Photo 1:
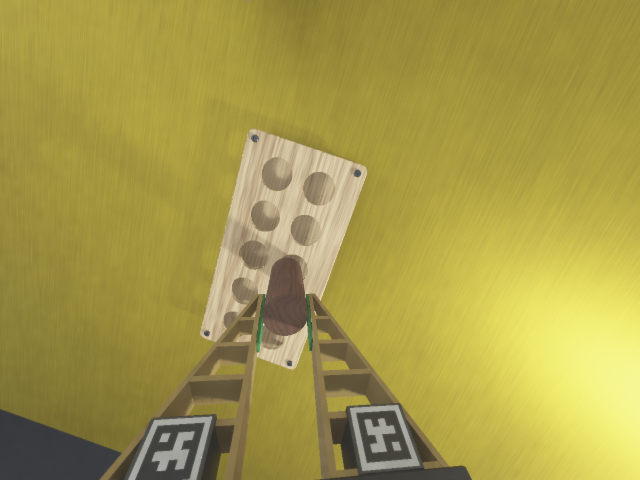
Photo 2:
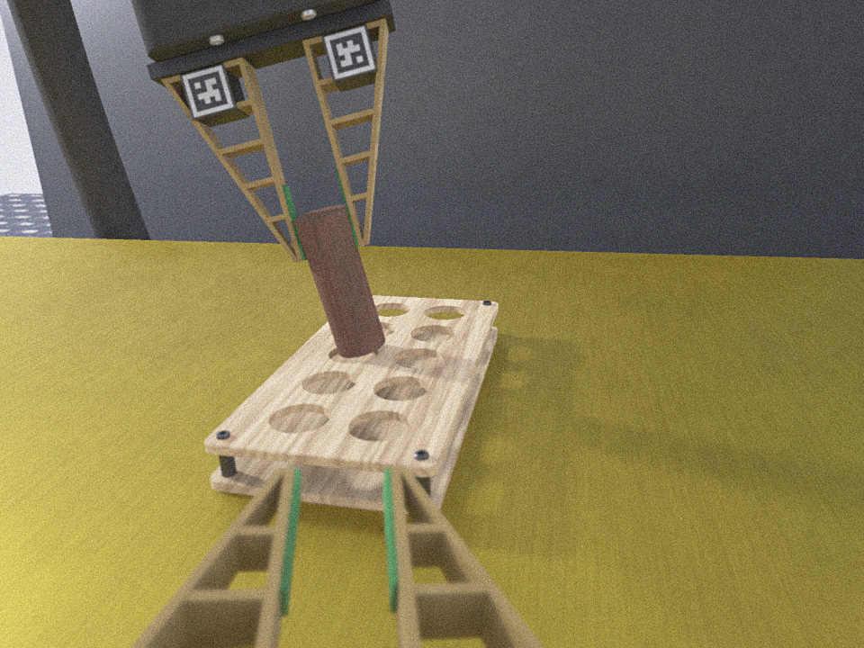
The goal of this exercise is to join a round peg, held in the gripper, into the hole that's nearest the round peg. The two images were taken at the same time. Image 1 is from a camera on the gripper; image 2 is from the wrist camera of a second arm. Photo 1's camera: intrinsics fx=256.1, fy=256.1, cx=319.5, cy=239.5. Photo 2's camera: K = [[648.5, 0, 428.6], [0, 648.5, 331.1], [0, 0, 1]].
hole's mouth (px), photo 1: [292, 269]
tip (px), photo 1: [286, 272]
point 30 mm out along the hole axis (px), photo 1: [281, 286]
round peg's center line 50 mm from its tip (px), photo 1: [285, 307]
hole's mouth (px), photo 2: [353, 353]
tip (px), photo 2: [362, 346]
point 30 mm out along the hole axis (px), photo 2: [348, 284]
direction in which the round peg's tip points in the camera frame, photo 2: [0.24, 0.89, 0.38]
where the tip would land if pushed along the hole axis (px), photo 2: [362, 351]
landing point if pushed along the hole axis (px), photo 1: [287, 270]
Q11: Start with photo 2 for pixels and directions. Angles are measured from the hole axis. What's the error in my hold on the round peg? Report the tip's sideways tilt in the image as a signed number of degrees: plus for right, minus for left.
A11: 13°
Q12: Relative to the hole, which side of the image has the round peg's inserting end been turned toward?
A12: Right
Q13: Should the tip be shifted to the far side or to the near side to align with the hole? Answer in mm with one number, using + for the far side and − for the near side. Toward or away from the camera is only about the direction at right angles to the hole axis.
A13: -1.4
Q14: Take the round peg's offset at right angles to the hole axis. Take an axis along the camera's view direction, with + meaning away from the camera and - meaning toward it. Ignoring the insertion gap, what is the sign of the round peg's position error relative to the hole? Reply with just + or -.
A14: +
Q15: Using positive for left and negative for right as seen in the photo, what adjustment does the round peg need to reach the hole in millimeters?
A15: +3.8 mm
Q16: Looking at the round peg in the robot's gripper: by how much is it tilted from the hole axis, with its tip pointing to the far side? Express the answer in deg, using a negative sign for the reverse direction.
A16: 0
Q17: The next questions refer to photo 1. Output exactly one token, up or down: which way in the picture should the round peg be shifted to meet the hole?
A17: up
